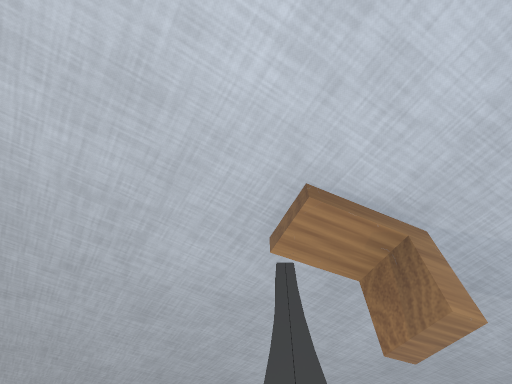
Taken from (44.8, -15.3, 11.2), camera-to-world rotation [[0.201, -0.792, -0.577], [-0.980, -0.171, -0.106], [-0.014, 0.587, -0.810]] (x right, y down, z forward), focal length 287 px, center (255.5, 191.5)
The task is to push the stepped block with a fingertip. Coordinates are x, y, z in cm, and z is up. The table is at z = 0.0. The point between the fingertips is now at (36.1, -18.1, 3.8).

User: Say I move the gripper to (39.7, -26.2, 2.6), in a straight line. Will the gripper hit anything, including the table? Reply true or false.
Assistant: false

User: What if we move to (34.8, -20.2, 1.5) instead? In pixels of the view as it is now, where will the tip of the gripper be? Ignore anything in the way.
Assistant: (316, 253)

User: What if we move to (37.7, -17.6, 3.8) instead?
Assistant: (282, 238)

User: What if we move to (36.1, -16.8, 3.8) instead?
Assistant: (250, 264)

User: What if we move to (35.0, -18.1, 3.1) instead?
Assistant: (276, 272)

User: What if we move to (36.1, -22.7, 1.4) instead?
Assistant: (374, 243)

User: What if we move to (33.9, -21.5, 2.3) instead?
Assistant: (337, 283)
